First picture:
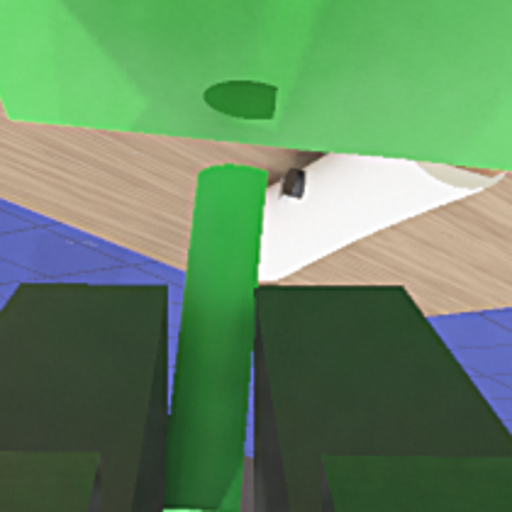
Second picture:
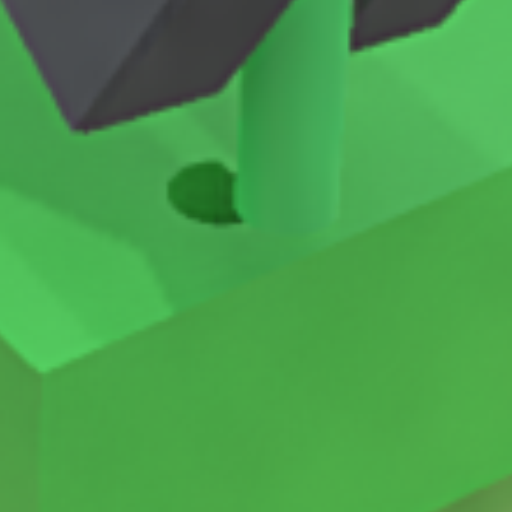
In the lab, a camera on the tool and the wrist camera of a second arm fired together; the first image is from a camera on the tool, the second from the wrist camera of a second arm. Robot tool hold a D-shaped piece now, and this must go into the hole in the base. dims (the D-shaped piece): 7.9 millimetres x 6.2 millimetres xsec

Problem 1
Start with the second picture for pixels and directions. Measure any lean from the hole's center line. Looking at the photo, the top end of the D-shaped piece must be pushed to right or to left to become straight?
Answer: right
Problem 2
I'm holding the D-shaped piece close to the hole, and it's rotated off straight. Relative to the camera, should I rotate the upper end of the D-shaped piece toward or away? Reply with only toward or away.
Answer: toward
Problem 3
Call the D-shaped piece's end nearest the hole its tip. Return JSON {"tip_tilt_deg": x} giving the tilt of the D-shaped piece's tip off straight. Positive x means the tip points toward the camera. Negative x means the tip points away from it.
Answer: {"tip_tilt_deg": 2}
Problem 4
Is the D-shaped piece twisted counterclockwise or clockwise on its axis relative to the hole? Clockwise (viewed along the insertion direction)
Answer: clockwise
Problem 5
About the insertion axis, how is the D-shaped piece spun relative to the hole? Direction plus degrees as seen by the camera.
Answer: CW 7°
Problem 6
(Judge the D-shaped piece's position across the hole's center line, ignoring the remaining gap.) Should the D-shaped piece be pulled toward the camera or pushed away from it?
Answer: pushed
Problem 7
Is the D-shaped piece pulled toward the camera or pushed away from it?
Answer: pulled
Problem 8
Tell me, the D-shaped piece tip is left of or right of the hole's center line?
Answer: right
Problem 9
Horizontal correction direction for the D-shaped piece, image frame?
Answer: left
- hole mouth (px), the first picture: (248, 100)
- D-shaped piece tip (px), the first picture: (238, 181)
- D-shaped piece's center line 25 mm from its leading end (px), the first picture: (211, 458)
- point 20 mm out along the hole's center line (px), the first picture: (226, 323)
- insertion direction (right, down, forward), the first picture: [0.12, -0.87, 0.47]
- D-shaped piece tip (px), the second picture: (288, 204)
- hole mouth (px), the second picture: (219, 192)
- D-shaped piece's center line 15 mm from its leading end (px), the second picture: (297, 31)
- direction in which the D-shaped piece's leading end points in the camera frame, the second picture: [0.06, 0.73, 0.68]
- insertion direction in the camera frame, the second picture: [0.04, 0.70, 0.71]
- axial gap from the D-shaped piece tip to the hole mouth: 4.5 mm
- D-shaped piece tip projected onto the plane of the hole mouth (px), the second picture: (284, 251)
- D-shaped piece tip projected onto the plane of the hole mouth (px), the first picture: (242, 138)
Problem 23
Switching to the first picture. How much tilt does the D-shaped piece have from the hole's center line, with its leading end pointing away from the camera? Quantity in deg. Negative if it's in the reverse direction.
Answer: 3
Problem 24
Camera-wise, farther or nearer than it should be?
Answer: Farther
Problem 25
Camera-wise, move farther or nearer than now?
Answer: Nearer
